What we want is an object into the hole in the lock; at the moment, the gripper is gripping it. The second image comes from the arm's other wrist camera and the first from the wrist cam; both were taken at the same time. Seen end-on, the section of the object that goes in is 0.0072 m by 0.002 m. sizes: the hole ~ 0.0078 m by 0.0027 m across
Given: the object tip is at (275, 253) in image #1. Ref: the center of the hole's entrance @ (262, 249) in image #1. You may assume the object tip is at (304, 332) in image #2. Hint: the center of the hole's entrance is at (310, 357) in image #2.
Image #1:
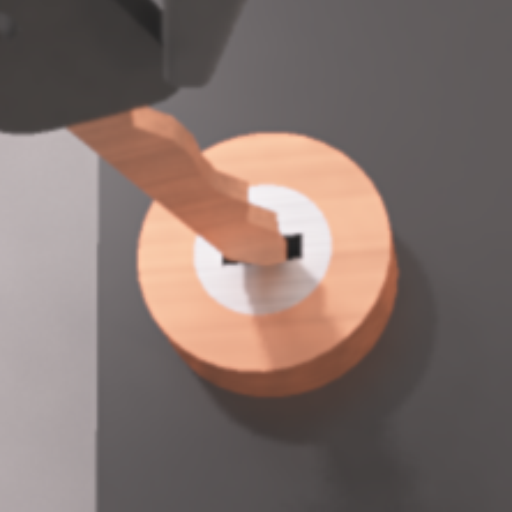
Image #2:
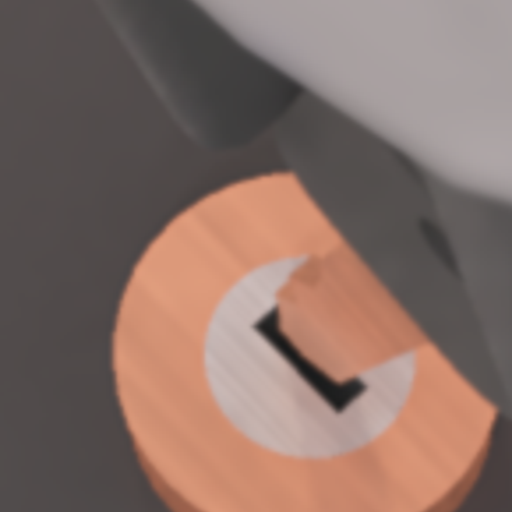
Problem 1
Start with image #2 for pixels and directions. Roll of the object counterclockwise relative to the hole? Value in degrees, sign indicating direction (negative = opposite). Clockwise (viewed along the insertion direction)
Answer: 0
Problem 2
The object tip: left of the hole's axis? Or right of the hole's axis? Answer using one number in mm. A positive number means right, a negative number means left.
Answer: 0
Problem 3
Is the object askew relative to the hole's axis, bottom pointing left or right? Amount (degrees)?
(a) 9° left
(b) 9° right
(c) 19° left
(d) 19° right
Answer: a
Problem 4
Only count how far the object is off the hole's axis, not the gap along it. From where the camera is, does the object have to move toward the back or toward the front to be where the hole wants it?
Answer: front
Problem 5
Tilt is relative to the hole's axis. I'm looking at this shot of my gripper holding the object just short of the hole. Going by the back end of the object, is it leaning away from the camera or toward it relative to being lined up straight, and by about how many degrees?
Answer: Toward the camera, 13°
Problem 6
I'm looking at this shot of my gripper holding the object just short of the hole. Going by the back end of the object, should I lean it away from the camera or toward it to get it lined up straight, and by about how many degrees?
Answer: Away from the camera, 13°
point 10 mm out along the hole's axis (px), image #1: (244, 207)
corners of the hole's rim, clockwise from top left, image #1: (221, 240), (302, 232), (303, 259), (221, 266)
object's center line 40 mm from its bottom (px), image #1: (50, 59)
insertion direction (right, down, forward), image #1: [0.19, 0.28, 0.94]
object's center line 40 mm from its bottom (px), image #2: (436, 253)
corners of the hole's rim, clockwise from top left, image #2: (251, 325), (282, 298), (369, 388), (338, 415)
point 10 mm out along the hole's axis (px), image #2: (307, 305)
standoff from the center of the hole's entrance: 0 mm
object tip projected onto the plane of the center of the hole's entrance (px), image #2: (304, 334)
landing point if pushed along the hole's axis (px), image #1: (276, 255)
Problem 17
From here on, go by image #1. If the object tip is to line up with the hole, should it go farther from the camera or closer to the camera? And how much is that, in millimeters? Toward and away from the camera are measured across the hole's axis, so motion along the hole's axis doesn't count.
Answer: farther, 1 mm
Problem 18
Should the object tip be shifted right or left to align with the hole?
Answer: left
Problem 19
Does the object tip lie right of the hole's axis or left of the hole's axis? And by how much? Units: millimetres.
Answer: right, 1 mm
